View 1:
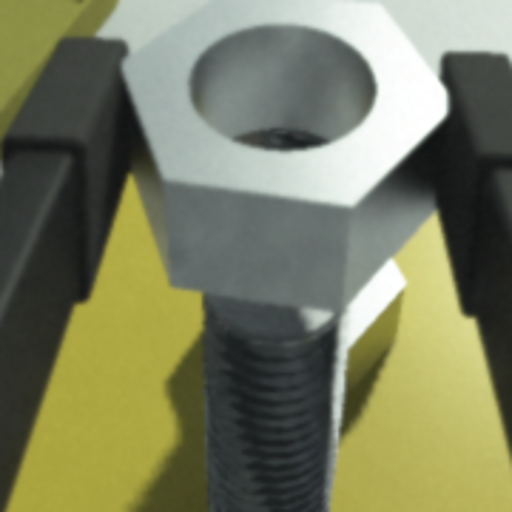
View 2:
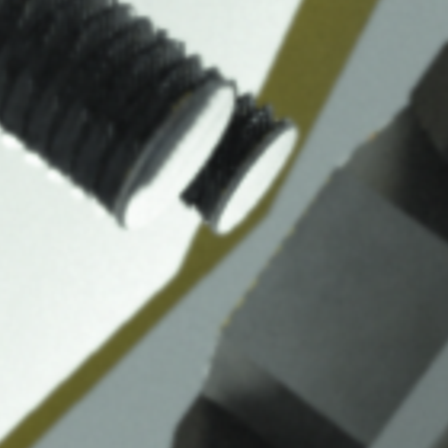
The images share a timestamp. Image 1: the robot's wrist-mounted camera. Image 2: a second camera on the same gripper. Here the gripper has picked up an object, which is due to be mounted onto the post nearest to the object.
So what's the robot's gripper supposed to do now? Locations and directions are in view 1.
It's lined up and straight, so push it straight on.
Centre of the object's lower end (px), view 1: (280, 189)
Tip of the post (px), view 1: (277, 275)
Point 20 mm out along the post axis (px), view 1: (280, 185)
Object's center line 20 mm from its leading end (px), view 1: (283, 85)
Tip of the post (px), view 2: (181, 159)
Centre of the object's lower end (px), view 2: (302, 248)
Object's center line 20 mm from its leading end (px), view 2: (435, 346)
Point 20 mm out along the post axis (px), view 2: (308, 253)
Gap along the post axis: 19.1 mm
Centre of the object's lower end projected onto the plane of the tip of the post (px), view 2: (181, 159)
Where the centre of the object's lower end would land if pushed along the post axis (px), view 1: (277, 275)
